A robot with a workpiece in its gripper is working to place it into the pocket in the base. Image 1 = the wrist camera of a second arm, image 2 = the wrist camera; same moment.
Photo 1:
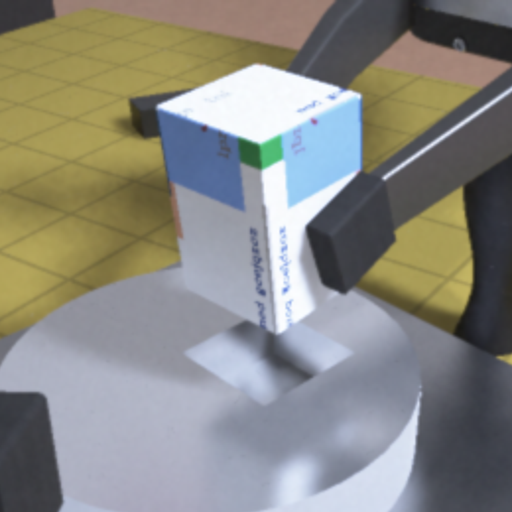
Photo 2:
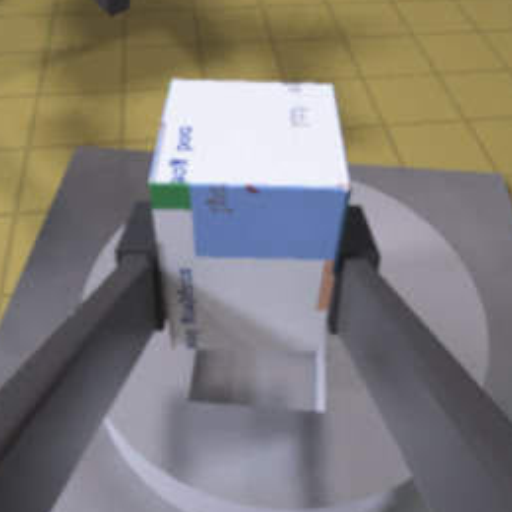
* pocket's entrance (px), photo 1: (268, 352)
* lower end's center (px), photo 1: (274, 284)
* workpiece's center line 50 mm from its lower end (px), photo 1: (259, 113)
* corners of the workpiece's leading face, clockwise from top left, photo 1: (188, 289), (272, 240), (360, 278), (277, 334)
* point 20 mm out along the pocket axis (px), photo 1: (265, 297)
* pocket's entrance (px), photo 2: (260, 347)
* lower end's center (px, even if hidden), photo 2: (246, 294)
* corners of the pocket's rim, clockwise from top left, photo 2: (205, 291), (323, 299), (325, 411), (187, 401)
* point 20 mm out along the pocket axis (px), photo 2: (262, 310)
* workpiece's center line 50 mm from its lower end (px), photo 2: (251, 140)
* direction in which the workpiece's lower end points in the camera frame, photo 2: [-0.03, 0.69, 0.73]
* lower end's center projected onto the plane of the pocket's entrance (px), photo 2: (245, 345)
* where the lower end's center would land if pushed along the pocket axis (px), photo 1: (277, 358)
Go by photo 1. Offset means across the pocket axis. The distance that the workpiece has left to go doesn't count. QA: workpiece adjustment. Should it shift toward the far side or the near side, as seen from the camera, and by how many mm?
Far side, 3.7 mm
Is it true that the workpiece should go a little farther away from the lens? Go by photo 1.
Yes
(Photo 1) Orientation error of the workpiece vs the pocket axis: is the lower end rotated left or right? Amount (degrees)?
right, 2 degrees
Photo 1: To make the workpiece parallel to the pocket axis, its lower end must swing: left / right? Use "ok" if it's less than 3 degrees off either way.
ok
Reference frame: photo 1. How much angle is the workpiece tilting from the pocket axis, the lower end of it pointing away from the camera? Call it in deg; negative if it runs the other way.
2
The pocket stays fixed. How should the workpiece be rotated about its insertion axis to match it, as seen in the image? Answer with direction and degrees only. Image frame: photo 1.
clockwise 4 degrees
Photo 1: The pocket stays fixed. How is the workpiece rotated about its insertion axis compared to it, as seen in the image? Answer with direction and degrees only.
counterclockwise 4 degrees
